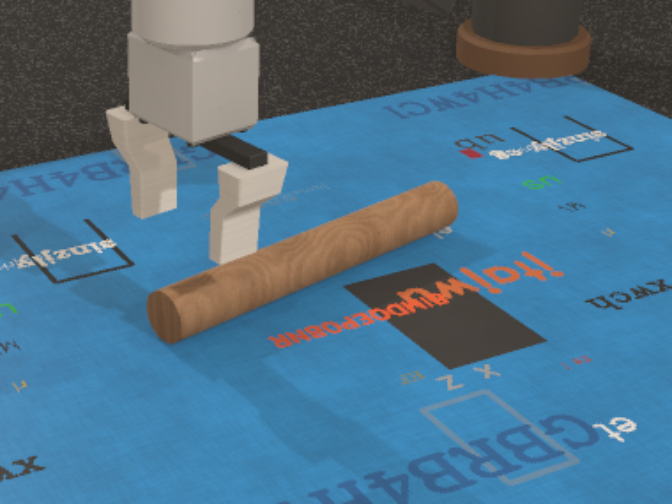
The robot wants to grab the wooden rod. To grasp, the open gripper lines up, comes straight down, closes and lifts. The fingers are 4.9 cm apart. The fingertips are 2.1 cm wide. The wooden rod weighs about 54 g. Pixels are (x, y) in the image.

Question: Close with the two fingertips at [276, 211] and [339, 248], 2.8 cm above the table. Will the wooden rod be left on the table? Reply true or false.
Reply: true
